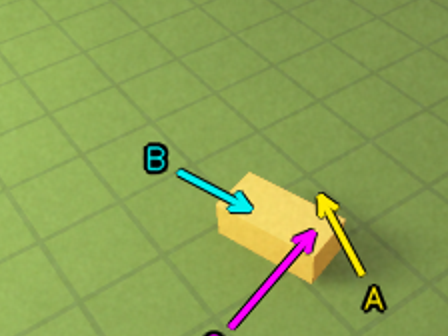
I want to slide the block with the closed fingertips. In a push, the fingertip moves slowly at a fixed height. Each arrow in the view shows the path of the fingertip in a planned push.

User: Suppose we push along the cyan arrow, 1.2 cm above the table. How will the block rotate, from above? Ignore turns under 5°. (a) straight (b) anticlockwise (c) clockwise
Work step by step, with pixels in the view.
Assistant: The push goes from (180, 172) to (248, 208).
In the view, it goes mostly right.
The center of mass is at (279, 226).
The push's line passes through the center of mass.
Pushing right, through the center of mass, slides it with almost no turn.
Answer: a
